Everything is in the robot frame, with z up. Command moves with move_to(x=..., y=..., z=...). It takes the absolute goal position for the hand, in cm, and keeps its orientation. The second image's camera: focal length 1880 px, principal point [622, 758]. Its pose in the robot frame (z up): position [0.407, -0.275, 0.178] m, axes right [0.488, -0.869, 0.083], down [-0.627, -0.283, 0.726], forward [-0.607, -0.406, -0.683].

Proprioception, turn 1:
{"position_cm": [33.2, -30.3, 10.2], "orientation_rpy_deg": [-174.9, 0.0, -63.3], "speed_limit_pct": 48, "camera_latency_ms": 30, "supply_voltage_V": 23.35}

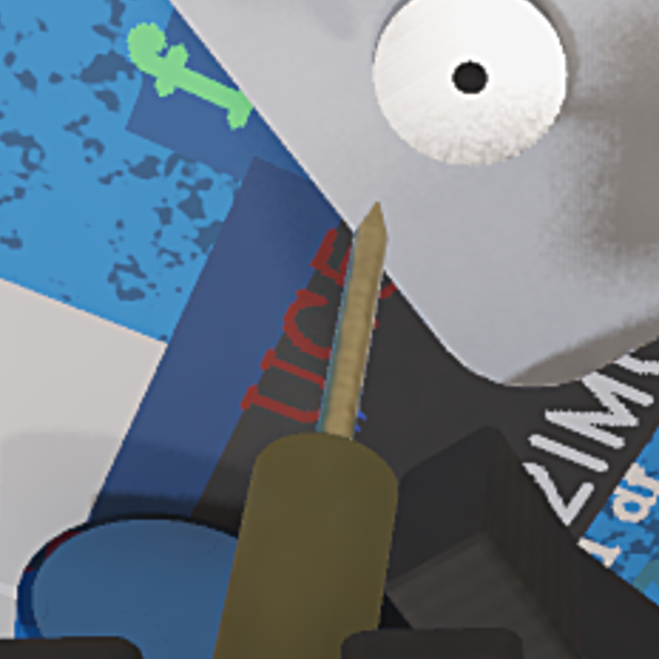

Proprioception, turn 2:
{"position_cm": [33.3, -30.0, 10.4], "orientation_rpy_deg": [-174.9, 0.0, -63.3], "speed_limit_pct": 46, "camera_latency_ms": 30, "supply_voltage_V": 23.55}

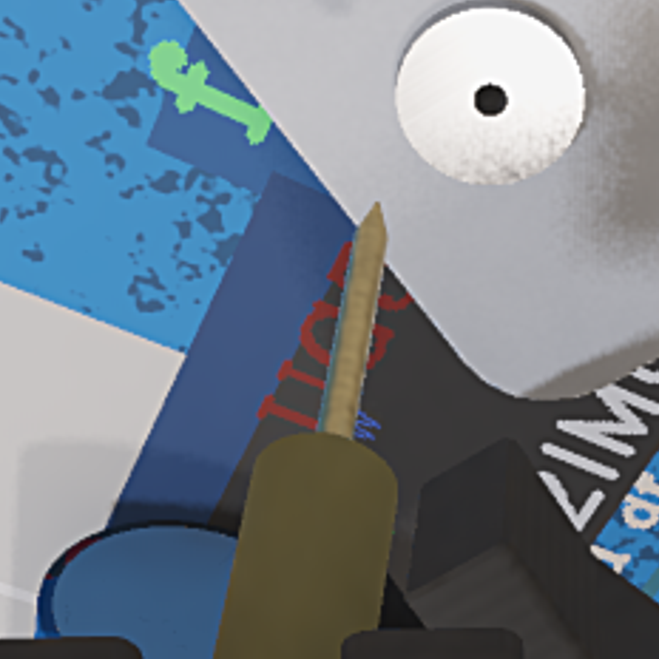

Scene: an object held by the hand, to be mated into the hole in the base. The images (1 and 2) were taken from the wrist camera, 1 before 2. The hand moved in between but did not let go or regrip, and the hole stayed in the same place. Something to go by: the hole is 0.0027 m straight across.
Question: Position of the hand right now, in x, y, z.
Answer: [33.3, -30.0, 10.4]
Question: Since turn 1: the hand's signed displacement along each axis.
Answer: [0.1, 0.3, 0.2]
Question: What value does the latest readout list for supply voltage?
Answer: 23.55 V
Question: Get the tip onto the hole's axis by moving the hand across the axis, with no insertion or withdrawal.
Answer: move_to(x=33.7, y=-30.7, z=10.4)
